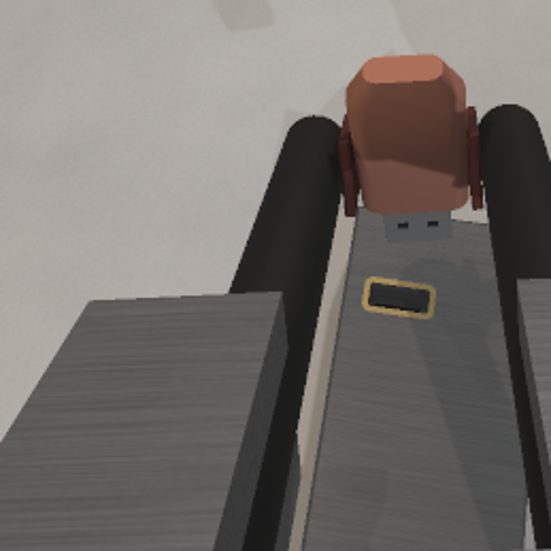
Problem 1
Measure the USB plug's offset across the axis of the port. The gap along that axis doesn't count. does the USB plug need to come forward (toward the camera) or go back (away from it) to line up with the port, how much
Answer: forward, 2.3 mm

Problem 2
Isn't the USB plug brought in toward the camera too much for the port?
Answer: No

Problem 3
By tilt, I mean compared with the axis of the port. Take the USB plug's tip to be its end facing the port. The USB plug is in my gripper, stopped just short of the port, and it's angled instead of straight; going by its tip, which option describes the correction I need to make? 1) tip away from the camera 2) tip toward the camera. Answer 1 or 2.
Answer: 1

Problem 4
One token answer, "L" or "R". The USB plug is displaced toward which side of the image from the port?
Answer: R

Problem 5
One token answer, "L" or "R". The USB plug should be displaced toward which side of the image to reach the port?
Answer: L

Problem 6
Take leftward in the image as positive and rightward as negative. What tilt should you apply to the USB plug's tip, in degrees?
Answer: 7.4°

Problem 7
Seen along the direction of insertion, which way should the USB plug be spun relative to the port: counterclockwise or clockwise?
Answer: It should be spun clockwise.
